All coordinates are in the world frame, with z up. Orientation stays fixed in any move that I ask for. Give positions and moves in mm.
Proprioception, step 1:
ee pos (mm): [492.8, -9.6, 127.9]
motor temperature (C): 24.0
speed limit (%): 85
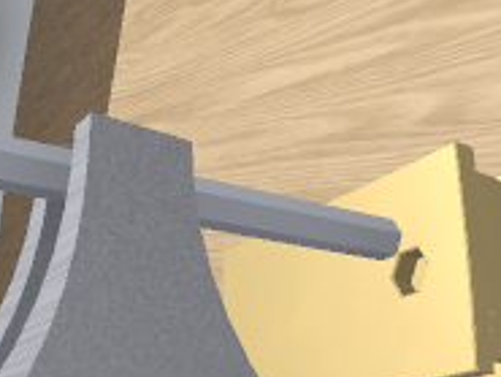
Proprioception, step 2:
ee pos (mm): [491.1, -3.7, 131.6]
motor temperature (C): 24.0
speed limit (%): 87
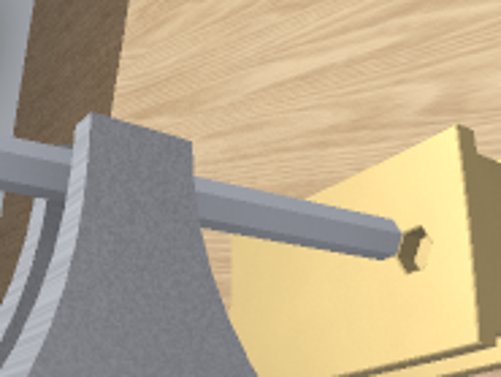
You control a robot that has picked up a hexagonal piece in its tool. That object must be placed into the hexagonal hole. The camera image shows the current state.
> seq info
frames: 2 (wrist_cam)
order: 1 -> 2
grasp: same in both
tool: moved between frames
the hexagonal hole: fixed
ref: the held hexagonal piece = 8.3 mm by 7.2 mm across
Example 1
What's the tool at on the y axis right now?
-3.7
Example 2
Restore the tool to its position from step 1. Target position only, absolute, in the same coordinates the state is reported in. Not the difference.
[492.8, -9.6, 127.9]
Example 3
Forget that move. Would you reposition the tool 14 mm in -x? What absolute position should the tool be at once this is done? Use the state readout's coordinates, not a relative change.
[477.1, -3.7, 131.6]
